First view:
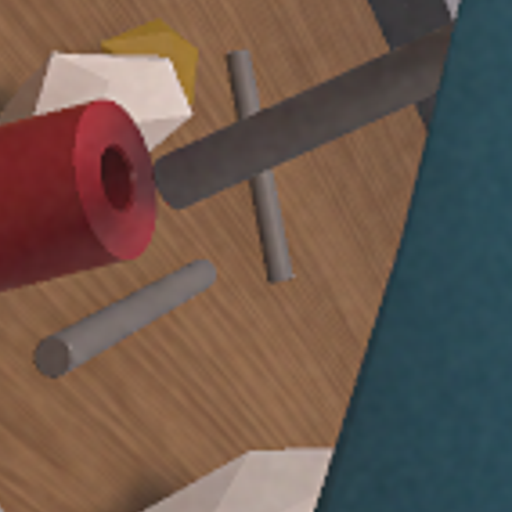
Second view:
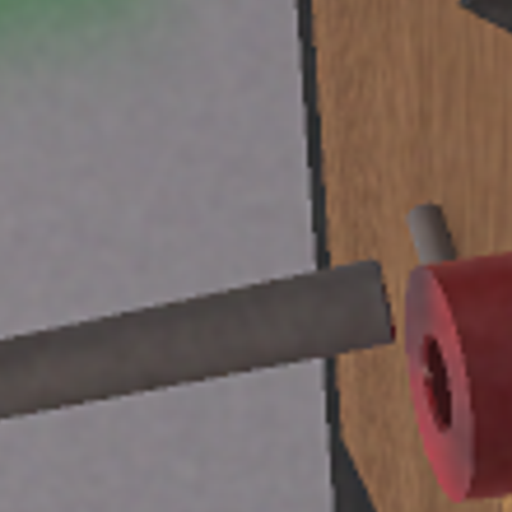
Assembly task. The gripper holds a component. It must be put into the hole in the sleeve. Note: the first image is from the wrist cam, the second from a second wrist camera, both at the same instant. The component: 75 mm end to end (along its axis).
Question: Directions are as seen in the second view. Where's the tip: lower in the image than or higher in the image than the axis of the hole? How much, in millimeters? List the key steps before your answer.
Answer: Tip at [387, 300], hole at [436, 383]
Gap along the axis ≈ 3.0 mm
Pushed straight in, it lands at [422, 295]
Its miss has a component of 89.0 px toward the top of the picture
Scale that way ≈ 11.14 px/mm
Offset = 89.0 / 11.14 = 8.0 mm
=> 8.0 mm higher

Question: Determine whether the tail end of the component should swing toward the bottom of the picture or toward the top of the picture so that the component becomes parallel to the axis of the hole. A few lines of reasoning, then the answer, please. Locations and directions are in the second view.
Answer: Tip at [387, 300]
30 mm back along its center line: [63, 366]
If it were straight, that would be at [53, 347]
The difference has a component of 19.3 px toward the bottom of the picture
At about 10.31 px/mm, that's 19.3 / 10.31 = 1.9 mm
Its tail end leans asin(1.9 / 30) = 4° that way, so its tip points toward the top of the picture
=> up

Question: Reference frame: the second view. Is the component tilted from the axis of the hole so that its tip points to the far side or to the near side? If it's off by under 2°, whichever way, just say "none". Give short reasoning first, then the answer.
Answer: If it were straight, the component would be seen about 79° from end-on
It's seen about 88° from end-on
Its tail end leans 88 - 79 = 9° to the far side, so its tip points to the near side
=> near side
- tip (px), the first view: [167, 184]
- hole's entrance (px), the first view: [118, 177]
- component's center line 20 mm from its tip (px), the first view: [297, 125]
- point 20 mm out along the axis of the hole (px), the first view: [263, 141]
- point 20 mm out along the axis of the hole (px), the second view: [206, 412]
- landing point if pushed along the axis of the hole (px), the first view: [147, 189]
